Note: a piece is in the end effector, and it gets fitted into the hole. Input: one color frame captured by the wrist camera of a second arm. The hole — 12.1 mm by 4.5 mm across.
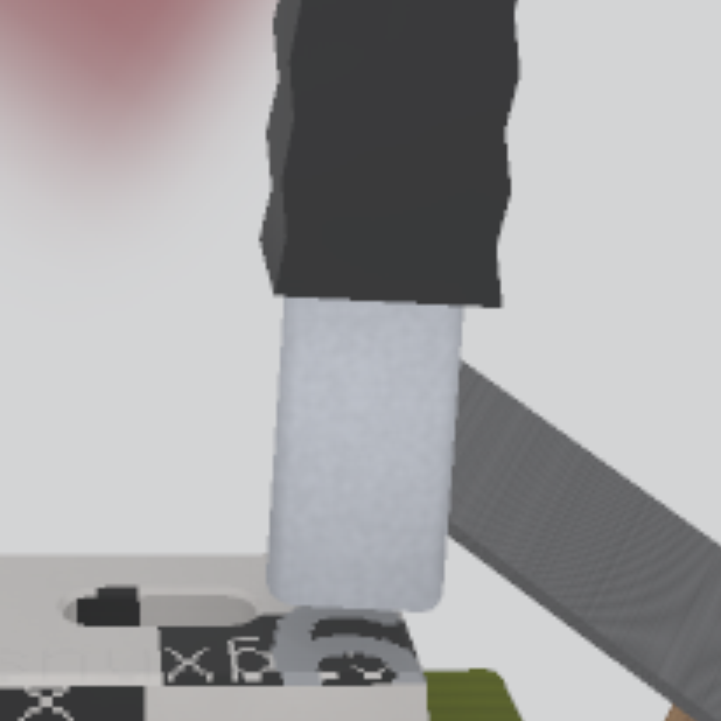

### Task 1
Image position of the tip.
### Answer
(353, 595)
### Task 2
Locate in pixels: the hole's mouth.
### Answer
(159, 606)
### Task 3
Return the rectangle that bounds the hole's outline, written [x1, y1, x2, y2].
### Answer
[64, 589, 256, 623]
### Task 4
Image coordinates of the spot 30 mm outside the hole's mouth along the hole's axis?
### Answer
(155, 129)
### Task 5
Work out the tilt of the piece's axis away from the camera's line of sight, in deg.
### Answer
61
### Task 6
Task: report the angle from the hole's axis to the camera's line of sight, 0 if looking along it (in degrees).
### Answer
64
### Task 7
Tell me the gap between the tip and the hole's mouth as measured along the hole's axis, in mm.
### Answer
1.6
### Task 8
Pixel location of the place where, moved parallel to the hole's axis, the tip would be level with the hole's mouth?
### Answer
(353, 621)
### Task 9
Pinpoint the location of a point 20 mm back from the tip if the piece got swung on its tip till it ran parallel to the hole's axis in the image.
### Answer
(351, 271)
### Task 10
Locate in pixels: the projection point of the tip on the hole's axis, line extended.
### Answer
(159, 580)
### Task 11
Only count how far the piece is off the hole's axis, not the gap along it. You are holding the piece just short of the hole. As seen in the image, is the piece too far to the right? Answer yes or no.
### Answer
Yes
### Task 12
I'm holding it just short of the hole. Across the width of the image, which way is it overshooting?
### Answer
To the right.
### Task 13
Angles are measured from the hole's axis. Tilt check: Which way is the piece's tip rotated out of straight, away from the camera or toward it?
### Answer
The tip is rotated 4° away from the camera.
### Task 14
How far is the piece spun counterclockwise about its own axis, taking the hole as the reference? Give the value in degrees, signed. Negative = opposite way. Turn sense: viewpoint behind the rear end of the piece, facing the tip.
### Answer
0
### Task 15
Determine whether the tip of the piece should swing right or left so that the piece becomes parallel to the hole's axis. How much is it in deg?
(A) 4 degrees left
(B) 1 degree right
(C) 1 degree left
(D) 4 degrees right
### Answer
D
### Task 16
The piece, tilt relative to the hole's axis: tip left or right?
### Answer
Left
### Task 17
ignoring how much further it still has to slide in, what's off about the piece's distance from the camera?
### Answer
it's too close
